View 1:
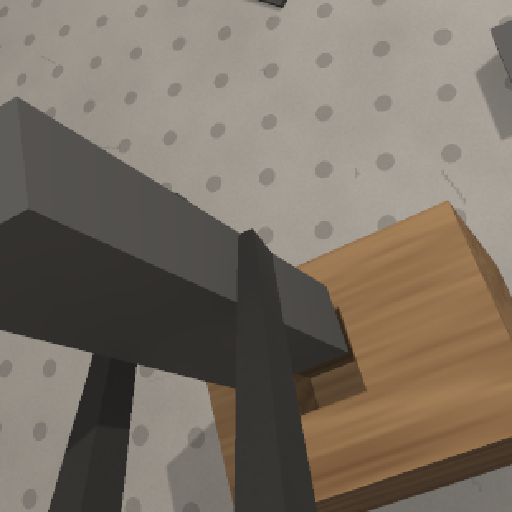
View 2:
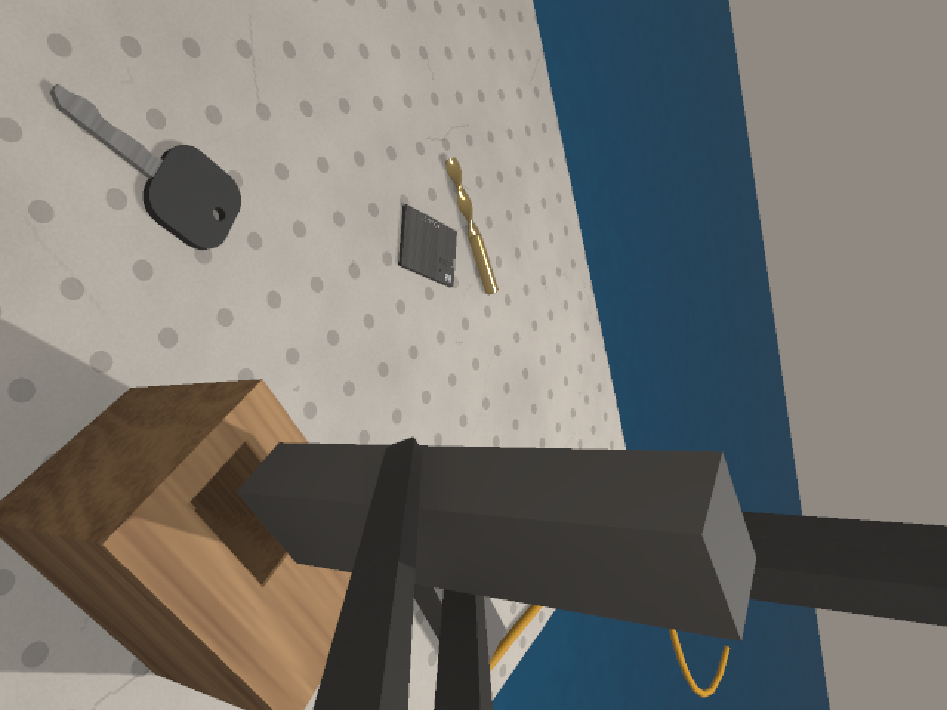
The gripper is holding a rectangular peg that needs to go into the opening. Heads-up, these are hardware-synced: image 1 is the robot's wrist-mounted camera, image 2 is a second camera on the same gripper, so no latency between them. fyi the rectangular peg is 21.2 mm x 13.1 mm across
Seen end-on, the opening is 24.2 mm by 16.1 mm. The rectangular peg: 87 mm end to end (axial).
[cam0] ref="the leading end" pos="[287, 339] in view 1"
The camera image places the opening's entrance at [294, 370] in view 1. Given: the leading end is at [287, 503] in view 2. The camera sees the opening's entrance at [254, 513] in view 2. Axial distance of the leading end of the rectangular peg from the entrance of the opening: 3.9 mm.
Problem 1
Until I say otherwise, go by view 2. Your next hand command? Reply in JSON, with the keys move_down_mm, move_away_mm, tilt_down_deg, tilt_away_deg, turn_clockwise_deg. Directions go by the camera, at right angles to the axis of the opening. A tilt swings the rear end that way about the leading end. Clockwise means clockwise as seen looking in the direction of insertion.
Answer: {"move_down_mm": 2.8, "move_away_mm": -4.4, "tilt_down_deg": 0, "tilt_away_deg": 0, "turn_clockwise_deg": 0}
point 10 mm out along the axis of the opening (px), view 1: [272, 363]
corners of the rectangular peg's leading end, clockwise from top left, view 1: [232, 326], [326, 286], [348, 352], [248, 392]
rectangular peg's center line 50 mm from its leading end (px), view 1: [142, 279]
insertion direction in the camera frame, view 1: [0.46, 0.40, 0.79]
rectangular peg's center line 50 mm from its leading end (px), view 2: [493, 523]
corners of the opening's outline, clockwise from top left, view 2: [246, 441], [309, 522], [262, 585], [189, 504]
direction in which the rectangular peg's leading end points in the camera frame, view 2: [-0.81, 0.06, 0.58]
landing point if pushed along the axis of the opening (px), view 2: [274, 501]
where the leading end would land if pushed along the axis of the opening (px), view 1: [296, 342]
